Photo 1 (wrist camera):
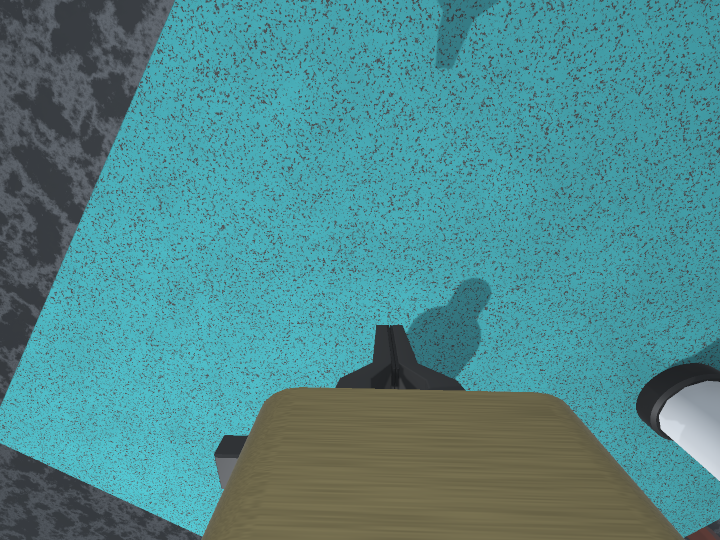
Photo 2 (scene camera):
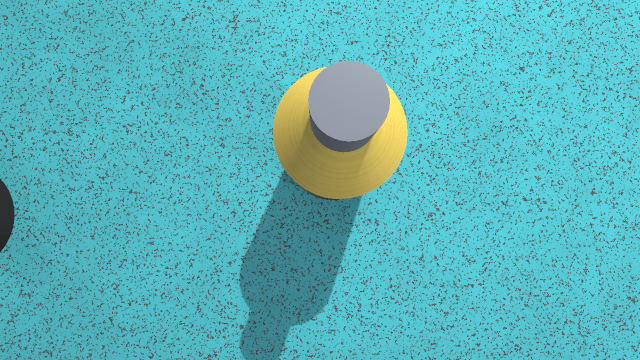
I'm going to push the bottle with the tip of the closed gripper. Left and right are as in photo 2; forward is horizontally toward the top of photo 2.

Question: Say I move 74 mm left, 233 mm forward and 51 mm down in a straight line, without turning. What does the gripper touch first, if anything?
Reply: The bottle
